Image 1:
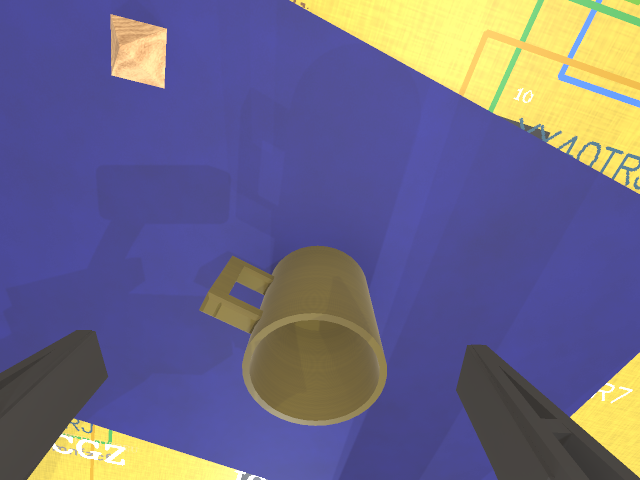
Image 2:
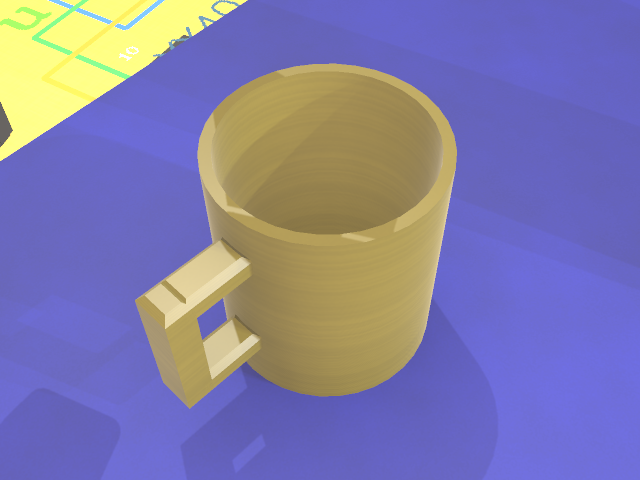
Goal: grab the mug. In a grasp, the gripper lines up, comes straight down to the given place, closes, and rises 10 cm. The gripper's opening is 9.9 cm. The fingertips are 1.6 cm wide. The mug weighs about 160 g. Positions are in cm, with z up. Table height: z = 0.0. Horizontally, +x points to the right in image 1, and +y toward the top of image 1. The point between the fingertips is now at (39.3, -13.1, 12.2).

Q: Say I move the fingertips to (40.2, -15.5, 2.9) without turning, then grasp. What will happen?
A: A finger hits the mug on the way in.
